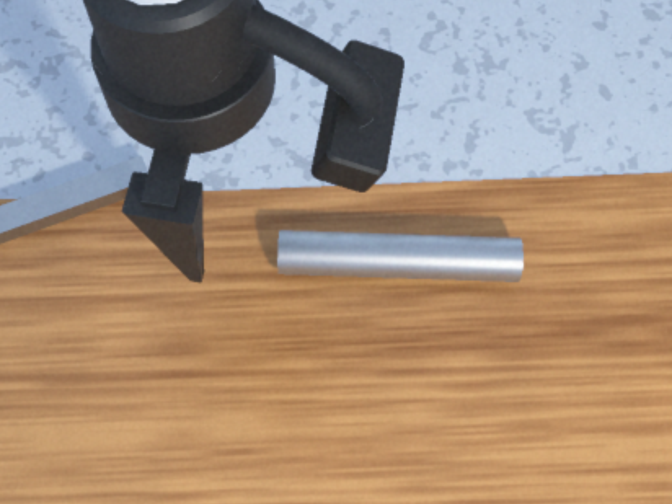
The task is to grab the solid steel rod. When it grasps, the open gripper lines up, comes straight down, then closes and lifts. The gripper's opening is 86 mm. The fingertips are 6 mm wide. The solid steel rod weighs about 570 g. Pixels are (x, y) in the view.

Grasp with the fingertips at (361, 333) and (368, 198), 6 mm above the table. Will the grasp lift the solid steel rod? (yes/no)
yes
